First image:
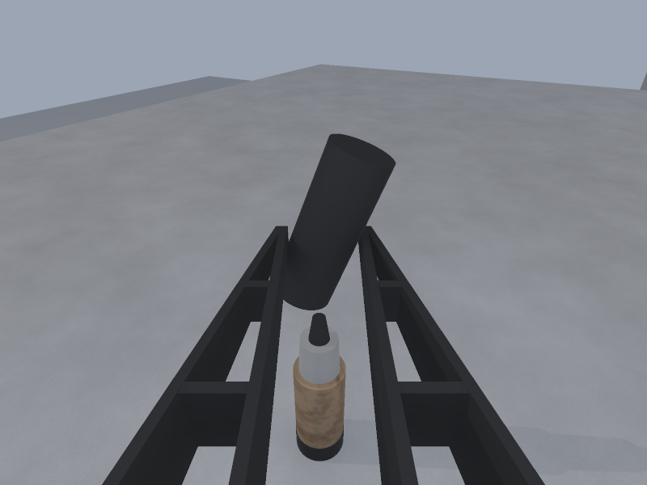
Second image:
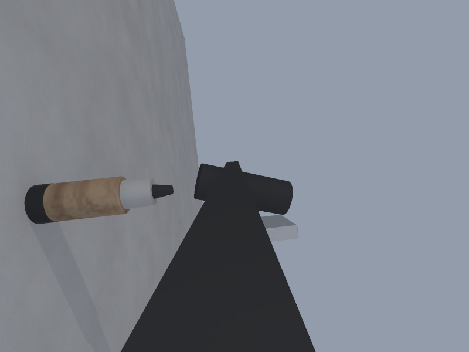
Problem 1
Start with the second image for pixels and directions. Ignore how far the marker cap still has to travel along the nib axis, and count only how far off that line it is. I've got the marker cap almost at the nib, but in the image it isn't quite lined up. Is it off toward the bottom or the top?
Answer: top
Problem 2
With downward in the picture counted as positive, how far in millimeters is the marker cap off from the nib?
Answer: -3 mm
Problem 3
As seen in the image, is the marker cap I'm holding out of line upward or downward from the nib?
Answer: upward
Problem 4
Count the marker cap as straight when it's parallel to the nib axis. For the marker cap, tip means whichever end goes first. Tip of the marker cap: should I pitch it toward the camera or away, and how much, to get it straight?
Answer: Away, 11°
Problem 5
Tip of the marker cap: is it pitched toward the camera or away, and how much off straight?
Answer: Toward, 11°
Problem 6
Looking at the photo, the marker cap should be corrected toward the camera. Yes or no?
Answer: No
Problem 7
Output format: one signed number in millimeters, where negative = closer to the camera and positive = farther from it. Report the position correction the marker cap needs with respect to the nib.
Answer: 5
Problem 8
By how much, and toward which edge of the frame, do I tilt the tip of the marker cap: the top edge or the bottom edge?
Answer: 17° toward the bottom edge
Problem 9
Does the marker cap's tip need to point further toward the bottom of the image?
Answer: Yes
